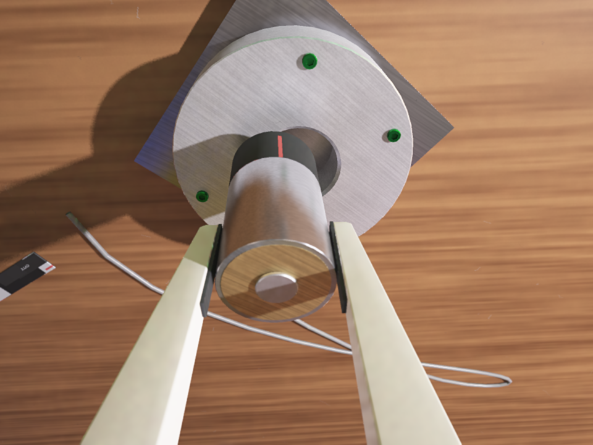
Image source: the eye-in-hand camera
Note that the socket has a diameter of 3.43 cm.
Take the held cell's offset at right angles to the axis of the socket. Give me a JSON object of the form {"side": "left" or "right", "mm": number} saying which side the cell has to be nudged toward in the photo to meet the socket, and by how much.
{"side": "right", "mm": 10}
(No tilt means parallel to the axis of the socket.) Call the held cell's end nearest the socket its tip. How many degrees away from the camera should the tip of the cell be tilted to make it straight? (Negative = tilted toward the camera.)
2°
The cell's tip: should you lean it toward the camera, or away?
away
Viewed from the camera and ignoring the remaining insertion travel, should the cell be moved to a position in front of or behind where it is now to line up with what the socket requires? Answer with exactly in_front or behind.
behind
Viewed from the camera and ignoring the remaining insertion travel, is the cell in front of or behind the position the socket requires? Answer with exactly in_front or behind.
in_front
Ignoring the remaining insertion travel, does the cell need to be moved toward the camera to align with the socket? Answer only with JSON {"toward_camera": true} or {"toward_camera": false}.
{"toward_camera": false}
